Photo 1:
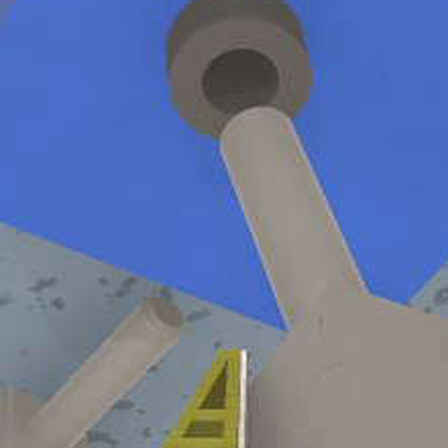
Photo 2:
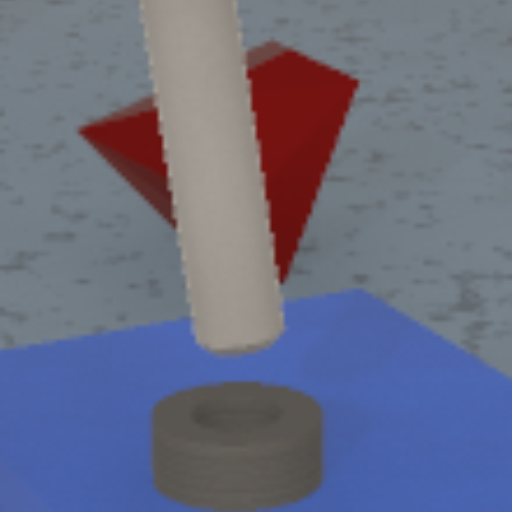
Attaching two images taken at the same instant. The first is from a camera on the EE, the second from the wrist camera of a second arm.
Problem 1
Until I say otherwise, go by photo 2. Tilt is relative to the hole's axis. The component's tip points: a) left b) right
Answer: b

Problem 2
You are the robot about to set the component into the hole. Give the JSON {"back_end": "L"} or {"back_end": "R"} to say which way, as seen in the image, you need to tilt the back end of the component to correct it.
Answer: {"back_end": "R"}

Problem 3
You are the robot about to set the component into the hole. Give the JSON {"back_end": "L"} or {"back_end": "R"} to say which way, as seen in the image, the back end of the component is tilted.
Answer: {"back_end": "L"}

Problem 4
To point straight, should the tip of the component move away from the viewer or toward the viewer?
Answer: away

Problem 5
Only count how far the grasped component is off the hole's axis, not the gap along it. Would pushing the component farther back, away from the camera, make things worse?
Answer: Yes

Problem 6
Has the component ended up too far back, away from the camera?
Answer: Yes

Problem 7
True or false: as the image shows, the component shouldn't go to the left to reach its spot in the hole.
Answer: False

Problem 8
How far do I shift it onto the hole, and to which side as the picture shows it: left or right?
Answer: 0.8 mm to the left

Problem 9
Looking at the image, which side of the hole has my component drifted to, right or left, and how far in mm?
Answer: Right, 0.8 mm
